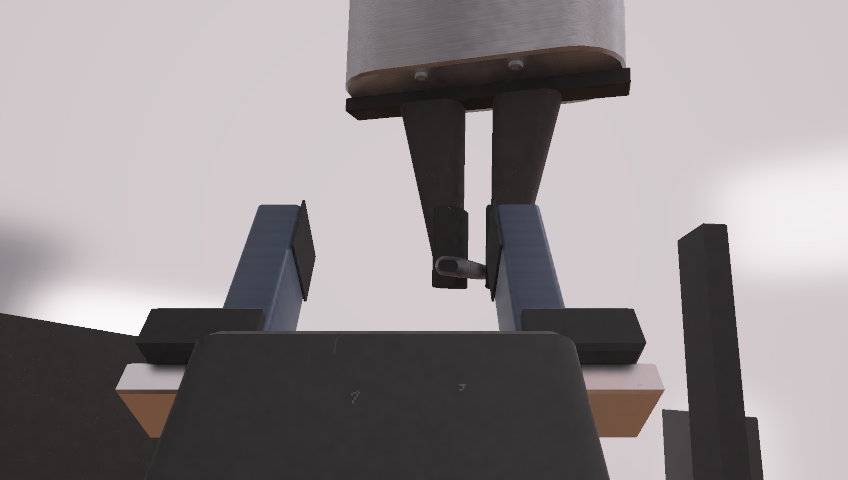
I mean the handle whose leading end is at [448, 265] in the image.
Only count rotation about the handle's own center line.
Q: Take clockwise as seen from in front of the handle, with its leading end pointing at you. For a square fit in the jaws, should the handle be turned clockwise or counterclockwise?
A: counterclockwise
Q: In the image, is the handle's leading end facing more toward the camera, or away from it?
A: toward
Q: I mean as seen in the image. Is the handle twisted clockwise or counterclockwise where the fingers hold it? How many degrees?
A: 4° clockwise
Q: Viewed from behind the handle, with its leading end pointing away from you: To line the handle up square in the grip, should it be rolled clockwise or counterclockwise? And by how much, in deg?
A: 4° clockwise
